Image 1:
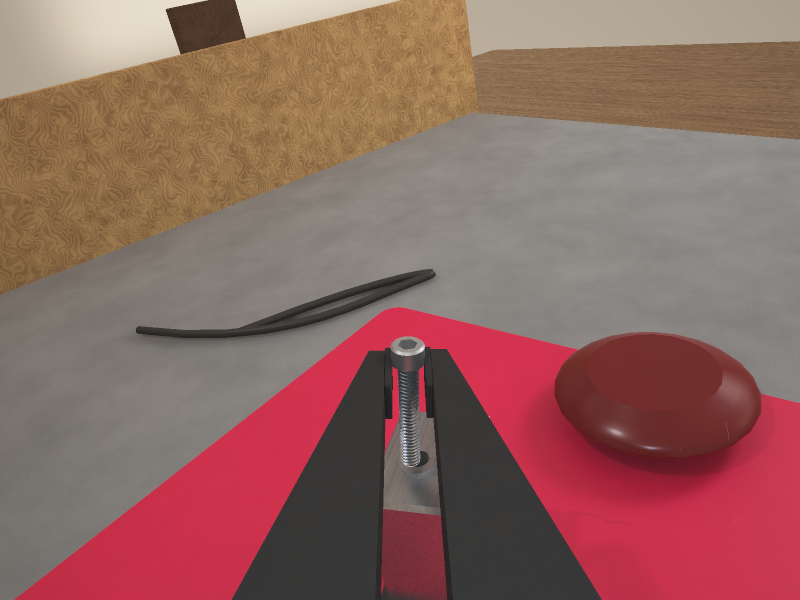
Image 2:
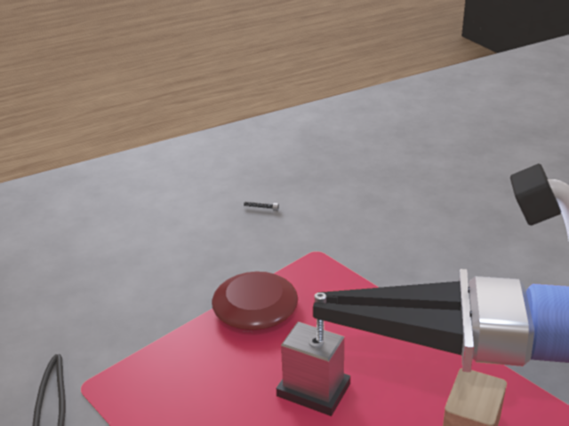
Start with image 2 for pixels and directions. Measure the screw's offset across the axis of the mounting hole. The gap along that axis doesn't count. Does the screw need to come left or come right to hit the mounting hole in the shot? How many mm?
Left, 3.3 mm

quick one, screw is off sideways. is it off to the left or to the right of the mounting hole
to the right

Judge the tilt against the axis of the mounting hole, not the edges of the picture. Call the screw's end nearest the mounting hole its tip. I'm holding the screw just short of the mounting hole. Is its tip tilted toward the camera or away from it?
Toward the camera.

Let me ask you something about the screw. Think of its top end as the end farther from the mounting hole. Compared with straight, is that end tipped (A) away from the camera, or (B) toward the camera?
A

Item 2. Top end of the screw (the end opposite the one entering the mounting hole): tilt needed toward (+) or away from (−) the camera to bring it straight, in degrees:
9°

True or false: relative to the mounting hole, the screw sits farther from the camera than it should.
False

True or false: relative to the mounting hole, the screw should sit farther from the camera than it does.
True
